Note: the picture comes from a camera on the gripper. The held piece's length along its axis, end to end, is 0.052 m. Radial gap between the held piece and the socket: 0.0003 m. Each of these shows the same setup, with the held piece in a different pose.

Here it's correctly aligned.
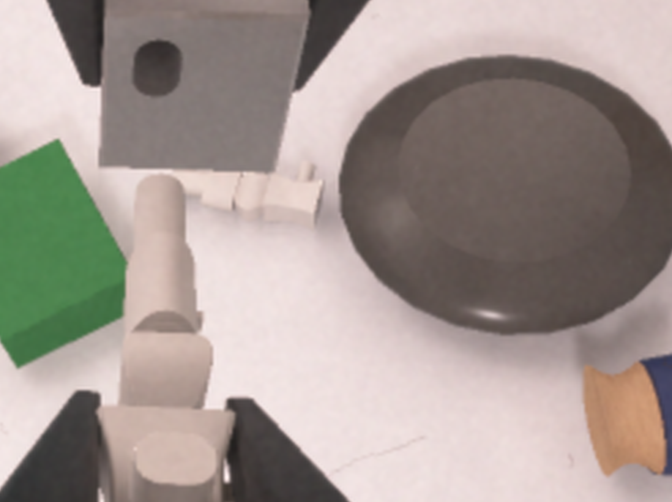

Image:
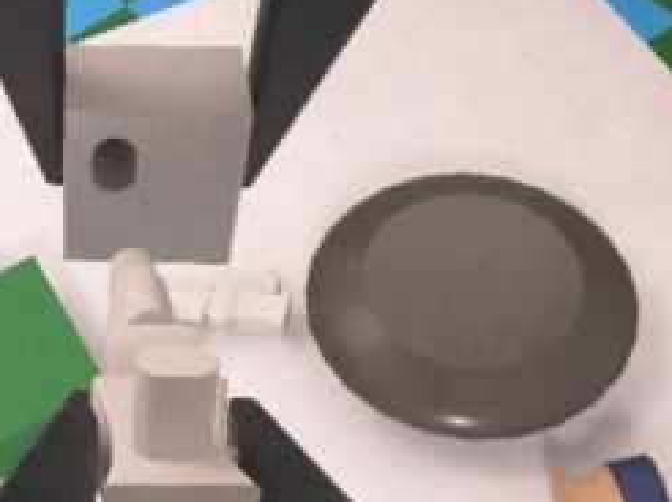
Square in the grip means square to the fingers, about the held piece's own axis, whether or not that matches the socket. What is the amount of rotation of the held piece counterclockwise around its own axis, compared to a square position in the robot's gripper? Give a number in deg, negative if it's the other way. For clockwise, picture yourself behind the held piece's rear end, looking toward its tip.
+0.4
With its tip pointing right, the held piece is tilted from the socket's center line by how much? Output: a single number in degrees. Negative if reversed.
-3.5
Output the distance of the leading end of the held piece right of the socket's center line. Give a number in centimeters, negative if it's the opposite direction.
+0.20
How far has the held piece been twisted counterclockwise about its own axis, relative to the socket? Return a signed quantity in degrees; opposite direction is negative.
-0.3
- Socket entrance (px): (114, 165)
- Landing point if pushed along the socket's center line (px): (128, 164)

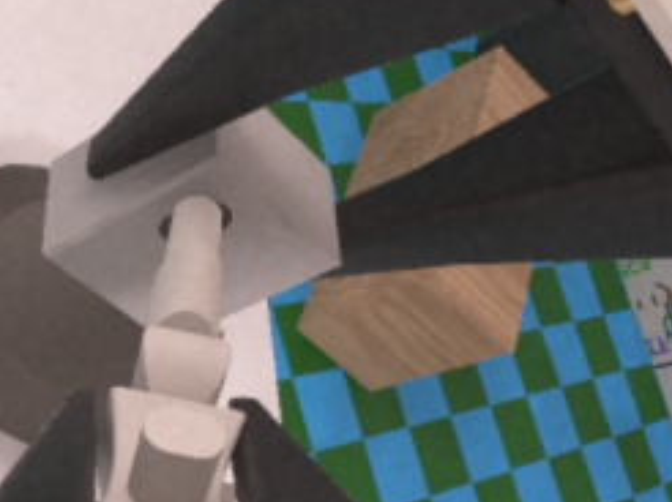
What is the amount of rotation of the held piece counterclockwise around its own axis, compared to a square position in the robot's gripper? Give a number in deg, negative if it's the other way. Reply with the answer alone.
-5.6
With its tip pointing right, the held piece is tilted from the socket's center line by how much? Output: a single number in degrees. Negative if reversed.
+5.4
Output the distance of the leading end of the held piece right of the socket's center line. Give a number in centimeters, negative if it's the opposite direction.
+0.01
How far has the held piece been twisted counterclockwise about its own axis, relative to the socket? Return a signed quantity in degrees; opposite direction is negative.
+41.4
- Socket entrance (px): (195, 223)
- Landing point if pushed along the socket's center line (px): (195, 216)

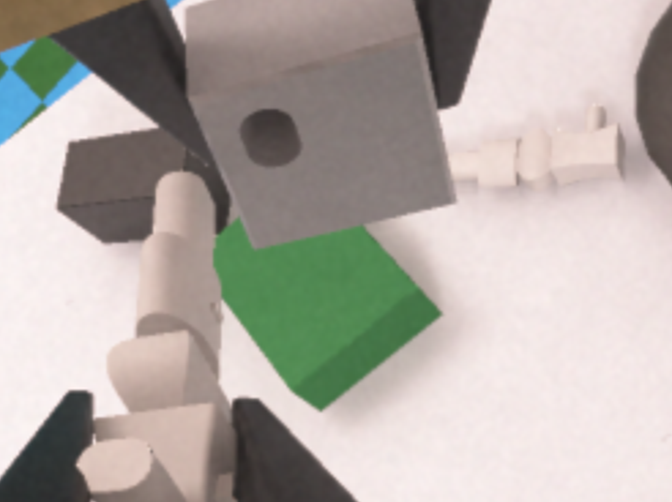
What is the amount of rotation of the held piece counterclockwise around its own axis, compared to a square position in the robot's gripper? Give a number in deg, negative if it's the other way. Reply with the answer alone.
+23.9
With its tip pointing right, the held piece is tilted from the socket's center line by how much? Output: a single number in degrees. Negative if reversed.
+3.5
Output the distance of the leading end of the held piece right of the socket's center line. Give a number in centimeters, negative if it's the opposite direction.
-1.06
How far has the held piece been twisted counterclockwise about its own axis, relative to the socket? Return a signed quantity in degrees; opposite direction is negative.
+0.7
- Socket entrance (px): (270, 138)
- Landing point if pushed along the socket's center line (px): (184, 164)

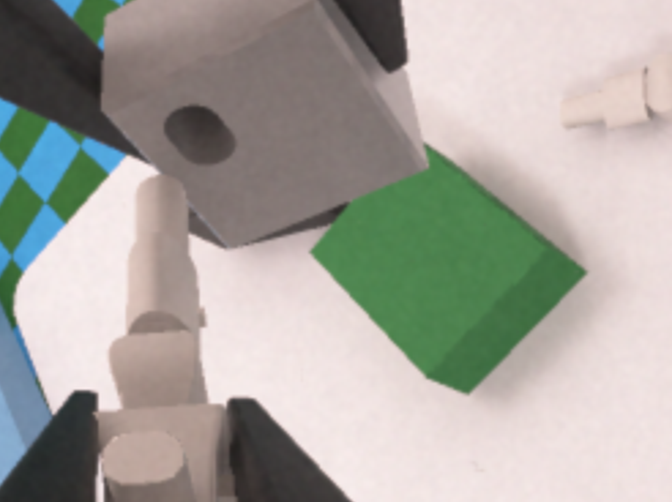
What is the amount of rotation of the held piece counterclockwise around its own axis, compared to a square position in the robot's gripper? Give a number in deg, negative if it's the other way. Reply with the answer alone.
+12.1
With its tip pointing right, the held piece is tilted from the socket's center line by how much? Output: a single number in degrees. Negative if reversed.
0.0
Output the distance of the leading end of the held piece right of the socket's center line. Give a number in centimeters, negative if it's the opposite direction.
-0.47
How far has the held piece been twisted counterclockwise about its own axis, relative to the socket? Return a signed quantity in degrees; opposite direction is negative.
-24.7
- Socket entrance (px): (200, 136)
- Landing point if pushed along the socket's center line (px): (162, 199)

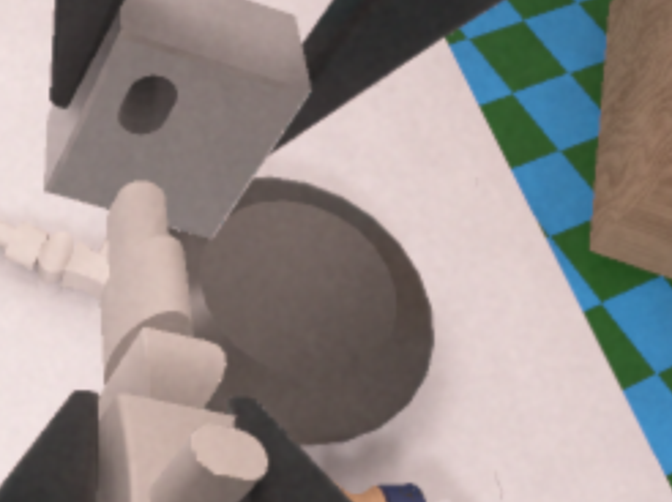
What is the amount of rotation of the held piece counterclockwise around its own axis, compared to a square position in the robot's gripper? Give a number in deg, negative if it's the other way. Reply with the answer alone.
-19.4
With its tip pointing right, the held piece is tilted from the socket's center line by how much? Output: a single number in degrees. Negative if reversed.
-2.0
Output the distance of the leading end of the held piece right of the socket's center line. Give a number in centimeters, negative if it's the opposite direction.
-0.20
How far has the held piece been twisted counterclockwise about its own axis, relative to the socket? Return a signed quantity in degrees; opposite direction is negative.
+0.3
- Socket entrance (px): (147, 105)
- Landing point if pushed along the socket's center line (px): (132, 126)

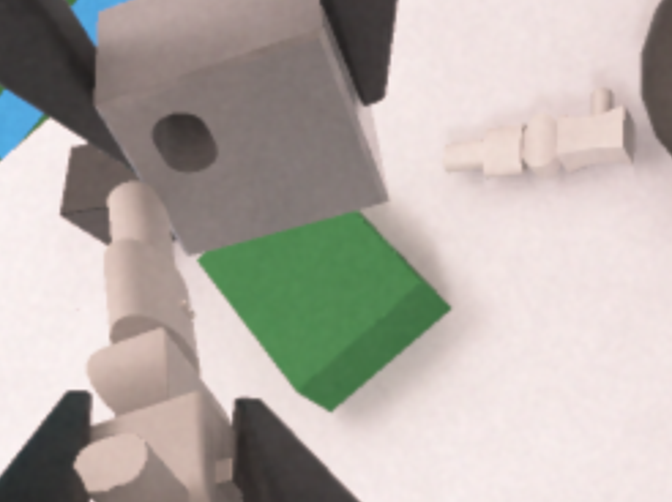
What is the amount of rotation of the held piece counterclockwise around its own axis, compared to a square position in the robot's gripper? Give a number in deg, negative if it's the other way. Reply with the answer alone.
+28.5
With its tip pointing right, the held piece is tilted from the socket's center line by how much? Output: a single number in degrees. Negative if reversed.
-5.0
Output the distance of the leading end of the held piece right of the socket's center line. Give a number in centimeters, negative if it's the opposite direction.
-0.57
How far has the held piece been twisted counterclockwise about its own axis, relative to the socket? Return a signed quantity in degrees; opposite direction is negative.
+1.8
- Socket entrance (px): (185, 143)
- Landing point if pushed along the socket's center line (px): (138, 198)

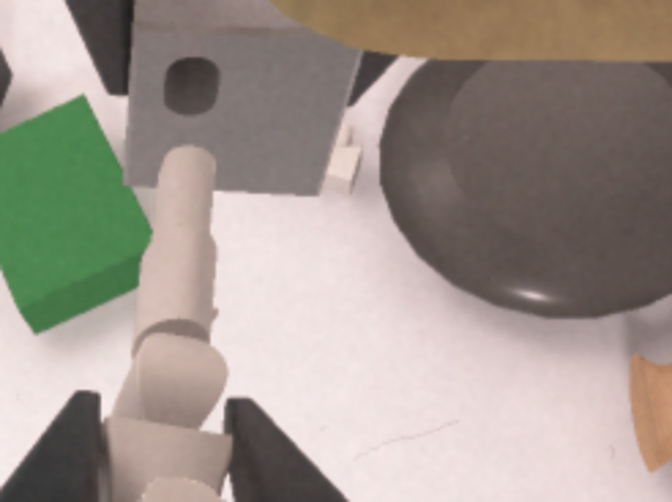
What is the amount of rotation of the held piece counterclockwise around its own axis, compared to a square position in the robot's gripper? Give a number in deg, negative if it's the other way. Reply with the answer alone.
-6.9
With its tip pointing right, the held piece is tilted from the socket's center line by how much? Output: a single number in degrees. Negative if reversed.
+3.8
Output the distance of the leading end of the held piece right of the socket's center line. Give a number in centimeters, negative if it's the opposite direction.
-0.04
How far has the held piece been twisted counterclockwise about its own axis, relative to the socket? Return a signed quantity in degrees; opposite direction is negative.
-7.4
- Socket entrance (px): (191, 87)
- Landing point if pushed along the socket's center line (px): (188, 102)
